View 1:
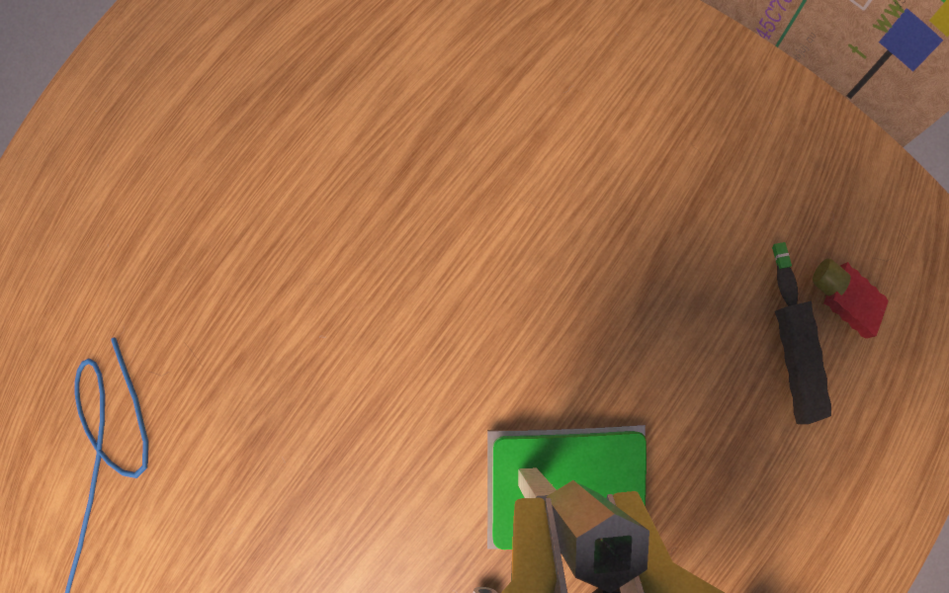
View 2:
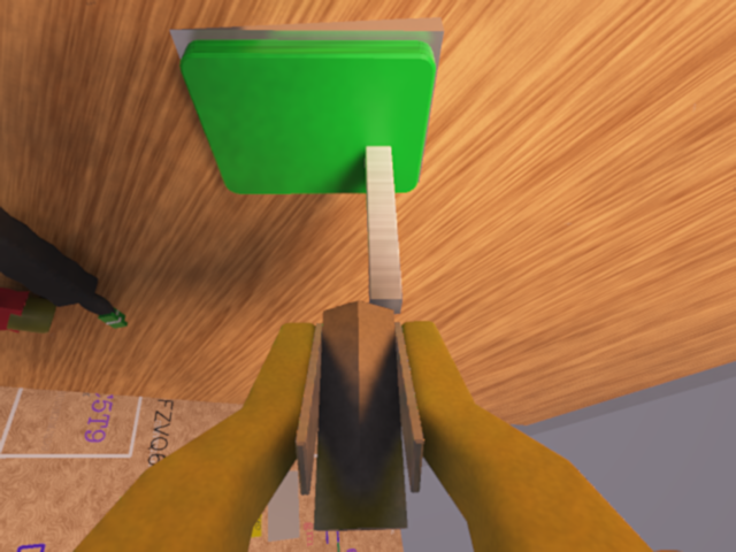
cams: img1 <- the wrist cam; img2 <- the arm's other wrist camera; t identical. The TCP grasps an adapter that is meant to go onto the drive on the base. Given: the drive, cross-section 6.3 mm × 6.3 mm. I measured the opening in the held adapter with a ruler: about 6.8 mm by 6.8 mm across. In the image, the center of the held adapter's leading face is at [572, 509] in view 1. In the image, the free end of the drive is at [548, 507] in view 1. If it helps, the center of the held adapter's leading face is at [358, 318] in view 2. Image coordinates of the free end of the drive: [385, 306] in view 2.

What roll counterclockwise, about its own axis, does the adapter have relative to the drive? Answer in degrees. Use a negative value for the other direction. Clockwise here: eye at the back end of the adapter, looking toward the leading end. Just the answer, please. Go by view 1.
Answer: 0.0

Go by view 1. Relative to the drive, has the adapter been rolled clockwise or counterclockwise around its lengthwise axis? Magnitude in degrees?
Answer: 0.0°

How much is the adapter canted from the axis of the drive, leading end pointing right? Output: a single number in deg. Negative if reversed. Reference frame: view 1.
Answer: 0.0

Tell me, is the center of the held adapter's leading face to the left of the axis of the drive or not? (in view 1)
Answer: no

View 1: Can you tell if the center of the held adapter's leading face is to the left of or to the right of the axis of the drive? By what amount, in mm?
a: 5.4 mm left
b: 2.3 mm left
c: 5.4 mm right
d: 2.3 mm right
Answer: c

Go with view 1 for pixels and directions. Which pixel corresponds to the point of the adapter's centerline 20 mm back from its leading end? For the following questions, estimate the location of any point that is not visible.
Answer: [592, 532]

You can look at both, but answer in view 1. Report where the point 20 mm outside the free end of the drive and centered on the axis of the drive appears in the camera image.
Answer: [564, 529]

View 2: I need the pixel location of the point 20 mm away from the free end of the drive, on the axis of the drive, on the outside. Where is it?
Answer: [391, 409]

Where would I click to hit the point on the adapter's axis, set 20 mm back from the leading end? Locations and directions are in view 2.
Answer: [359, 426]

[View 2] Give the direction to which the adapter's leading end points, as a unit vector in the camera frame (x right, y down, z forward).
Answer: [-0.02, -0.84, 0.55]

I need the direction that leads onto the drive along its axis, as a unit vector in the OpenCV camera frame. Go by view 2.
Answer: [-0.02, -0.84, 0.55]

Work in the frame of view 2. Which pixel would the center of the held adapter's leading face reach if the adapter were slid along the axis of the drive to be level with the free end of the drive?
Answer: [358, 306]

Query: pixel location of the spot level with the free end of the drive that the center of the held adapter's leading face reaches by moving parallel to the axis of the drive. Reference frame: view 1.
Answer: [570, 507]
